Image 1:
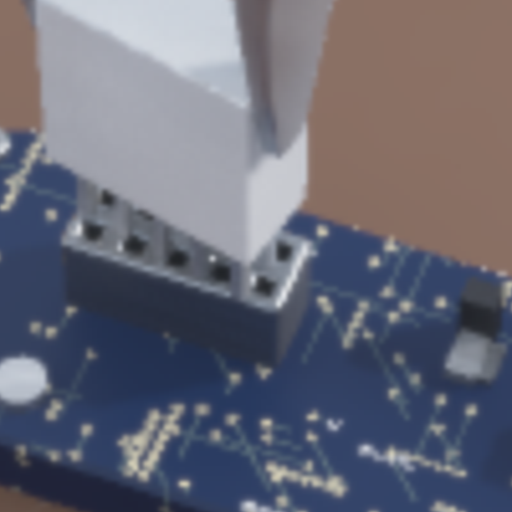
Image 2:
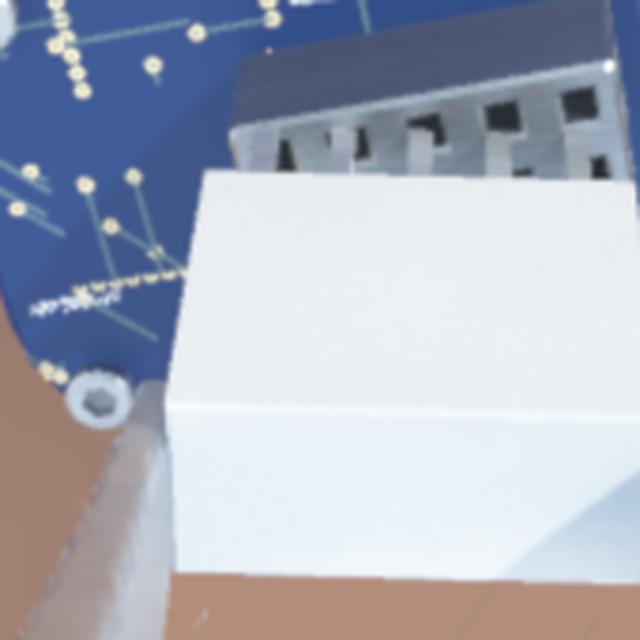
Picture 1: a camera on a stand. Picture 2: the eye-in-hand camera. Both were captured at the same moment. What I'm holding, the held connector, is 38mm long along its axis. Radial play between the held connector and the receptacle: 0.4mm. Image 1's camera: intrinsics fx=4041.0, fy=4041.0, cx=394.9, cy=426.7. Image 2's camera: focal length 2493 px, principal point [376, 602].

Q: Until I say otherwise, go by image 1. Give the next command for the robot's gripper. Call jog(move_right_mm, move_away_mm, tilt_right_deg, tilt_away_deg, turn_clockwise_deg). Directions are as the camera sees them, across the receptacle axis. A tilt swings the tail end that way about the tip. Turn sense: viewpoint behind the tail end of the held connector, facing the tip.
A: jog(1.0, -0.2, 0, 0, -13)

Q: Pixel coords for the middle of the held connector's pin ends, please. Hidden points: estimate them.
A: [176, 237]

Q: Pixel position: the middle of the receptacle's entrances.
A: [185, 239]

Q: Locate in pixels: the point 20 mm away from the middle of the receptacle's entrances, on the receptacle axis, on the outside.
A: [183, 126]

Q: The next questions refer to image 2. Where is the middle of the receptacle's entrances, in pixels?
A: [433, 169]

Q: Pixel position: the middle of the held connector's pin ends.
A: [419, 176]

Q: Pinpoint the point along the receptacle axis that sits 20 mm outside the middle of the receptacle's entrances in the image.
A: [431, 323]

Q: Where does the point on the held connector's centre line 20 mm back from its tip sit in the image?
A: [415, 331]

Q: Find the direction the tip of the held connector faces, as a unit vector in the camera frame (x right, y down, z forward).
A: [0.03, -0.60, 0.80]

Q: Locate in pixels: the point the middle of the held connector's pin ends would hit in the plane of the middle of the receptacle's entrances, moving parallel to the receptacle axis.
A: [419, 175]

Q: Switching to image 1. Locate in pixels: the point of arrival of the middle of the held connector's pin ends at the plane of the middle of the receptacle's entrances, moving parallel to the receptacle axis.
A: [176, 238]
